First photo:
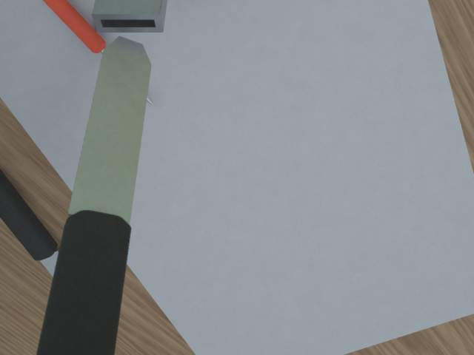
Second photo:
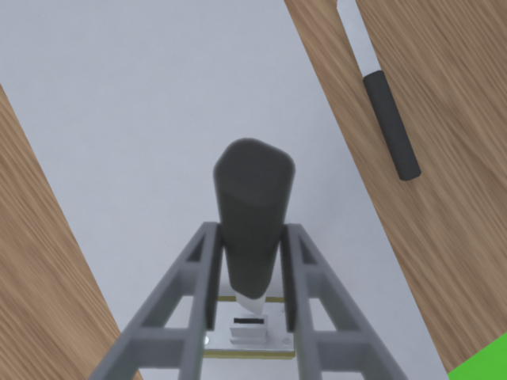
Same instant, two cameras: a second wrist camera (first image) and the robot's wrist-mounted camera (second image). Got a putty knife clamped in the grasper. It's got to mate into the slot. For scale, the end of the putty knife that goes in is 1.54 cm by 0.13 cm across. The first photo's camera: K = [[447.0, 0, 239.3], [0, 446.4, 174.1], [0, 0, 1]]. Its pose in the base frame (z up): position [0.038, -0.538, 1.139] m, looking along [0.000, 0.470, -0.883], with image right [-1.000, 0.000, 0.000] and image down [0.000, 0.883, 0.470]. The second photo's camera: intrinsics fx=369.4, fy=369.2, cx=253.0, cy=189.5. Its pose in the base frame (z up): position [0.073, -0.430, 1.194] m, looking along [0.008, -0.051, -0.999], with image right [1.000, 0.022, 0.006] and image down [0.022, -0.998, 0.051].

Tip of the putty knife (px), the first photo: [130, 40]
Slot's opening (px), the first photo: [128, 23]
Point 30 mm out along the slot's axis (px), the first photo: [114, 95]
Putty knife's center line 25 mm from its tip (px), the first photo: [120, 99]
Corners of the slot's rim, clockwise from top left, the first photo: [100, 19], [154, 19], [155, 27], [102, 27]
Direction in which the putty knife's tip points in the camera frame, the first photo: [0.00, -0.86, 0.51]
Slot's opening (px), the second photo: [248, 321]
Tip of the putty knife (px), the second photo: [249, 310]
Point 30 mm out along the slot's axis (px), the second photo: [249, 310]
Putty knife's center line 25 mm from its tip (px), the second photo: [249, 300]
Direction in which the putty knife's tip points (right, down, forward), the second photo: [-0.02, 0.48, 0.88]
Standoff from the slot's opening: 1.7 mm
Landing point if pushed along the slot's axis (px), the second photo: [249, 310]
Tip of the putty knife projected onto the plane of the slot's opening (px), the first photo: [131, 37]

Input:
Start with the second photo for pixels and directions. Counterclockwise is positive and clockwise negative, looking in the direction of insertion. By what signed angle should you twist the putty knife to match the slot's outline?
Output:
+27°

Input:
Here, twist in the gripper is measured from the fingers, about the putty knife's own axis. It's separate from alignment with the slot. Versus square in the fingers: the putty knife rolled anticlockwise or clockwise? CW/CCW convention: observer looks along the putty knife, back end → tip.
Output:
Clockwise

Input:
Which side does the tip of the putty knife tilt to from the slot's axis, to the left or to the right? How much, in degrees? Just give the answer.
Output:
0°

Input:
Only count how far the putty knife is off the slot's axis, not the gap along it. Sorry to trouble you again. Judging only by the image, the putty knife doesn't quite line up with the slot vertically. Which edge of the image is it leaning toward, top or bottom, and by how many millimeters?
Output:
Top, 5.6 mm

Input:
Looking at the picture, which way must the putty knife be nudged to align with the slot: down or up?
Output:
Down

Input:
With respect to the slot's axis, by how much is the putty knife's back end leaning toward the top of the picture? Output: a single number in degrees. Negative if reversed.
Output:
0

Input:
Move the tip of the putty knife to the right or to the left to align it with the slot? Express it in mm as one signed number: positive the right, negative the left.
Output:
-0.2

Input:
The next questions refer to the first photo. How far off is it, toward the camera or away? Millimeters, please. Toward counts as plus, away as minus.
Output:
-5.3 mm

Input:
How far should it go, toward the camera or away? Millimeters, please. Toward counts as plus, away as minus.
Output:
+5.3 mm
